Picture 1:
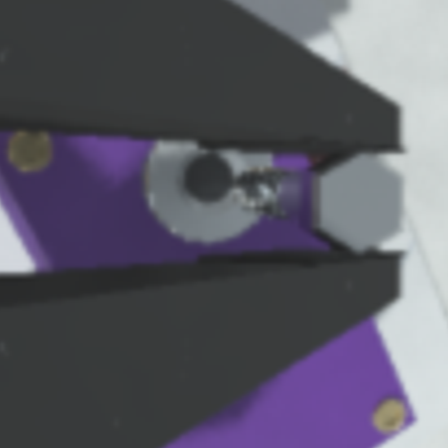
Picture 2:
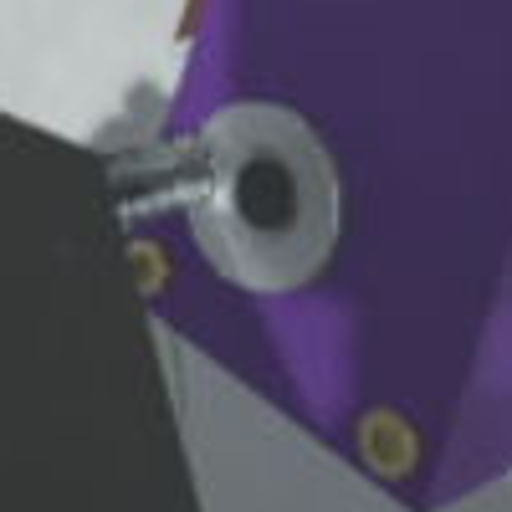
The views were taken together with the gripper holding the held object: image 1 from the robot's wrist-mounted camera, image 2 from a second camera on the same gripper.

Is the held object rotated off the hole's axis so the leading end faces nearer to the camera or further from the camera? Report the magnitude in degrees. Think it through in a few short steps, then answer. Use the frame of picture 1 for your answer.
If it were straight, the held object would be seen about 21° from end-on
It's seen about 16° from end-on
Its rear end leans 21 - 16 = 5° nearer to the camera, so its leading end points further from the camera
Answer: further, 5°
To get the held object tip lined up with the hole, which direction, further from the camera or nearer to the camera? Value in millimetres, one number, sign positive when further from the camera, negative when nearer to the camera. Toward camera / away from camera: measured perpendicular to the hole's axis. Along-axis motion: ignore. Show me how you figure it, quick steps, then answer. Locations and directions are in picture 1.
Picture 1: leading end at (255, 189), hole at (212, 179)
Picture 2: leading end at (192, 168), hole at (255, 195)
Let g be the gap along the axis, d the offset away from picture 1's camera, and s the offset downward in picture 1
s ≈ -0.7 mm
In picture 1 it looks 7.1 mm out along the axis: 0.32 g + 0.95 d + 0.01 s = 7.1
In picture 2 it looks 7.1 mm out along the axis: 0.54 g + 0.19 d - 0.82 s = 7.1
Solving: g = 10.7 mm, d = 3.9 mm
Answer: -3.9
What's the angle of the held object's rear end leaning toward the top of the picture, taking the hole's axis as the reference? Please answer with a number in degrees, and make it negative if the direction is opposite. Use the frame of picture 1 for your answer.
3
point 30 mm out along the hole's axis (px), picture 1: (275, 201)
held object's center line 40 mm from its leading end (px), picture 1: (338, 199)
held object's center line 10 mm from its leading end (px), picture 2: (140, 181)
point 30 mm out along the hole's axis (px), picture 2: (104, 208)
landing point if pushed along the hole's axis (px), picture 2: (241, 165)
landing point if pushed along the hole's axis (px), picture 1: (234, 182)
